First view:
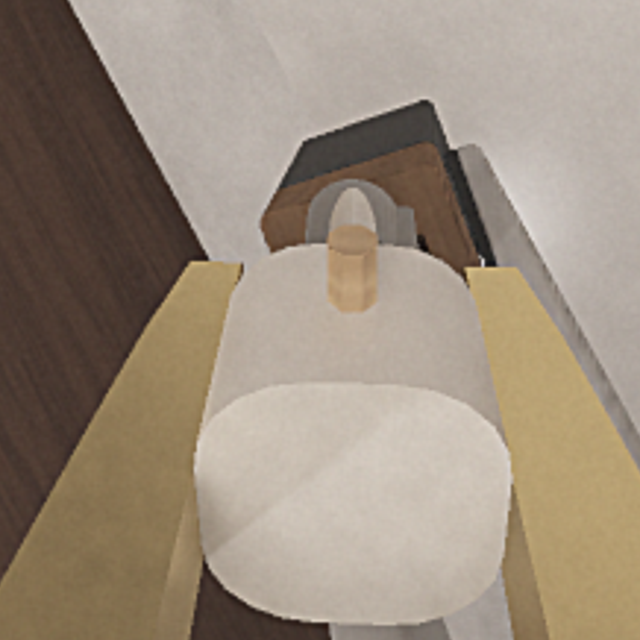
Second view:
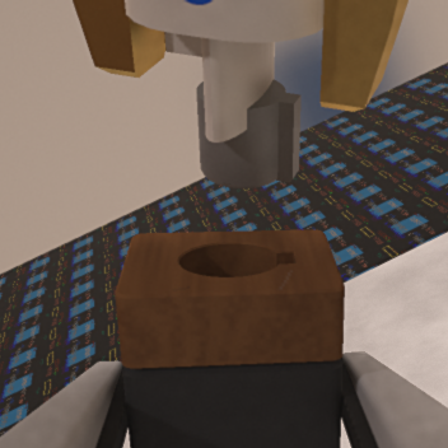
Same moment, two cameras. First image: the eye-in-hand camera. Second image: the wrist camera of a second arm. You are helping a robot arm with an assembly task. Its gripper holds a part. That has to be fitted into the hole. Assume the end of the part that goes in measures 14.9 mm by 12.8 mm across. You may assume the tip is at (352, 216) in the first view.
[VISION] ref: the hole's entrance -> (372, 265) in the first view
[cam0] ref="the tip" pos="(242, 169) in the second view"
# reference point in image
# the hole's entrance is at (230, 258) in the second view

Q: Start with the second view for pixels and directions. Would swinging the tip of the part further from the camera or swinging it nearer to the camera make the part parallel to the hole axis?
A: nearer
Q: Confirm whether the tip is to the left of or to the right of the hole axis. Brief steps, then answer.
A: Tip at (242, 169), hole at (230, 258)
Gap along the axis ≈ 10.0 mm
Pushed straight in, it lands at (244, 232)
Its miss has a component of 14.8 px to the right
Scale that way ≈ 6.65 px/mm
Offset = 14.8 / 6.65 = 2.2 mm
Final answer: right
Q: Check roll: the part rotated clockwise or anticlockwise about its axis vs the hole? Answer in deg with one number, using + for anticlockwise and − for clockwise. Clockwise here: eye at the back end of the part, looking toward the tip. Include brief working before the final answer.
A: Across its tip, its midline runs from (199, 161) to (286, 176)
Matched to the hole, that would run from (196, 169) to (288, 168)
So it's rolled about 22° clockwise
Final answer: -22
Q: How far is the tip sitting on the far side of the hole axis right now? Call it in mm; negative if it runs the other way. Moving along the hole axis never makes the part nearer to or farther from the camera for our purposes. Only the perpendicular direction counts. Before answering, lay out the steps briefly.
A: The second view: tip at (242, 169), hole at (230, 258)
The first view: tip at (352, 216), hole at (372, 265)
Let g be the gap along the axis, d the offset away from the second view's camera, and s the offset to the right in the second view
s ≈ 2.2 mm
In the second view it looks 13.6 mm out along the axis: 0.94 g + 0.34 d = 13.6
In the first view it looks -6.0 mm out along the axis: 0.45 g - 0.79 d - 0.42 s = -6.0
Solving: g = 10.1 mm, d = 12.2 mm
Final answer: 12.2
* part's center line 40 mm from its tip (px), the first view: (351, 492)
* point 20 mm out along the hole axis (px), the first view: (361, 338)
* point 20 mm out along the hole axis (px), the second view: (225, 117)
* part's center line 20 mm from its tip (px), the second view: (240, 37)
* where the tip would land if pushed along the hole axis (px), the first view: (358, 190)
